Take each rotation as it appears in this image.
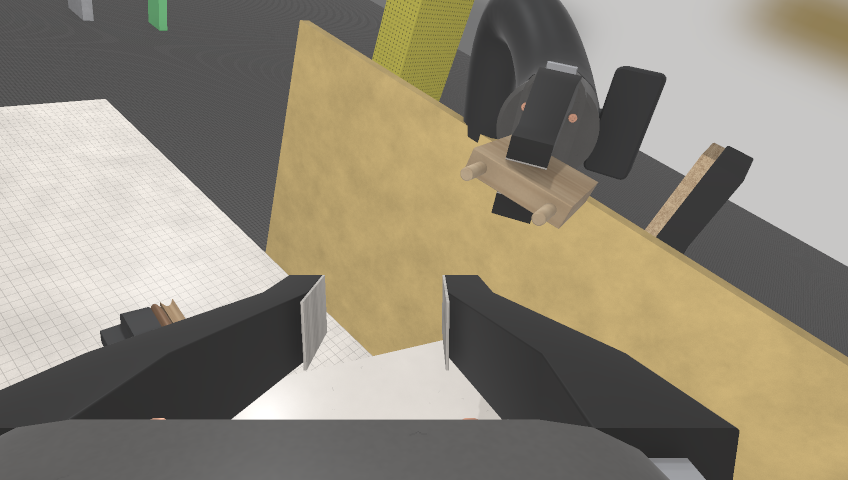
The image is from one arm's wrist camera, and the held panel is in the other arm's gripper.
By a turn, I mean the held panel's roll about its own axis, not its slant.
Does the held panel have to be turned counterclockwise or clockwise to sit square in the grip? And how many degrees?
Counterclockwise, 12°
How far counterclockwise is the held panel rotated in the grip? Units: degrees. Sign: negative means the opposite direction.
-12
